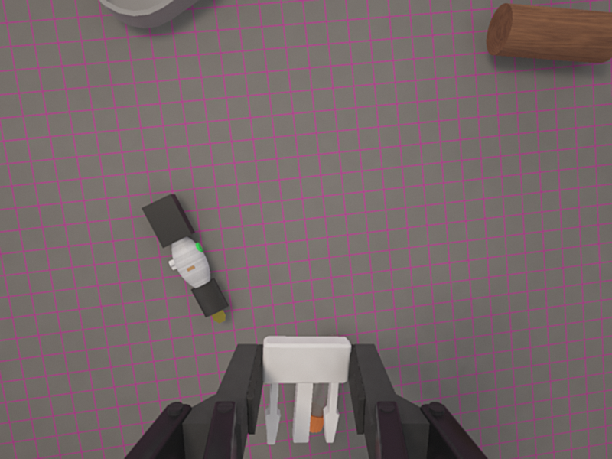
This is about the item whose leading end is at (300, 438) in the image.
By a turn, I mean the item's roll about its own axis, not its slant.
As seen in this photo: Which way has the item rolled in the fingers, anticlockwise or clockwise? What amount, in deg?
7° anticlockwise
